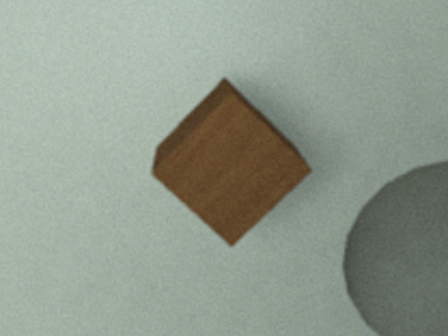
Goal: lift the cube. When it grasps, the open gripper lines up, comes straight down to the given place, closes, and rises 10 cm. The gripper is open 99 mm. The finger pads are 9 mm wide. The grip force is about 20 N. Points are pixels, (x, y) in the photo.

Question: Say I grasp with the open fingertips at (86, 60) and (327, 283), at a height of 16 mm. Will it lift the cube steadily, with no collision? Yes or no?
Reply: Yes
